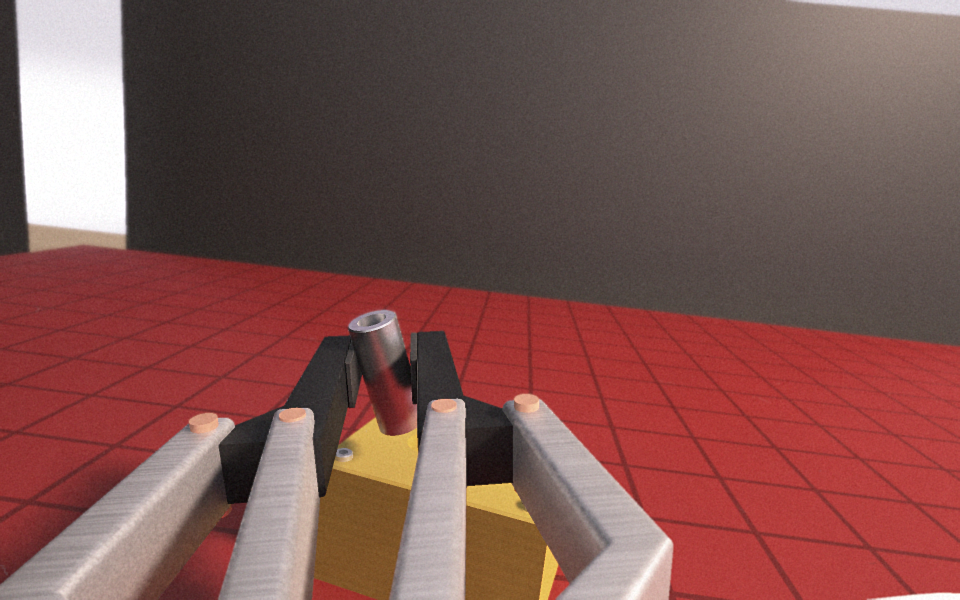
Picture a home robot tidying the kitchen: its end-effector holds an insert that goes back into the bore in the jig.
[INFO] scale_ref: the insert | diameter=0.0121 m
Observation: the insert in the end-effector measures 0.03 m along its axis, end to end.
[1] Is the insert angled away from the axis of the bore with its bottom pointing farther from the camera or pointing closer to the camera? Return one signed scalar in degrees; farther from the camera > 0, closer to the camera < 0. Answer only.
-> 9

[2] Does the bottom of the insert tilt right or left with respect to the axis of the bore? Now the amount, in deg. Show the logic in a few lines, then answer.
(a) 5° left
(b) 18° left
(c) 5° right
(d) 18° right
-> Bottom at (401, 421)
20 mm back along its center line: (382, 355)
If it were straight, that would be at (407, 348)
The difference has a component of 24.4 px left
At about 3.98 px/mm, that's 24.4 / 3.98 = 6.1 mm
Its top leans asin(6.1 / 20) = 18° that way, so its bottom points right
Answer: d

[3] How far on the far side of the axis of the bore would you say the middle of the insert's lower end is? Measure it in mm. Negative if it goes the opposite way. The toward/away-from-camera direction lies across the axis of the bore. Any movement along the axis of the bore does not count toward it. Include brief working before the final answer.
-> Bottom at (401, 421), bore at (430, 443)
Gap along the axis ≈ 13.4 mm
Pushed straight in, it lands at (397, 468)
Its miss has a component of 26.9 px closer to the camera
Scale that way ≈ 1.68 px/mm
Offset = 26.9 / 1.68 = 16.0 mm
Answer: -16.0

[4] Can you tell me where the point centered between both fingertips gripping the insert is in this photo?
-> (386, 354)

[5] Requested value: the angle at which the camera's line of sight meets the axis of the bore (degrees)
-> 64°

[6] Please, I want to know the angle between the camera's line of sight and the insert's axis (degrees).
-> 59°

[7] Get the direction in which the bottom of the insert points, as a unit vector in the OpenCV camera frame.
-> [0.20, 0.91, 0.37]
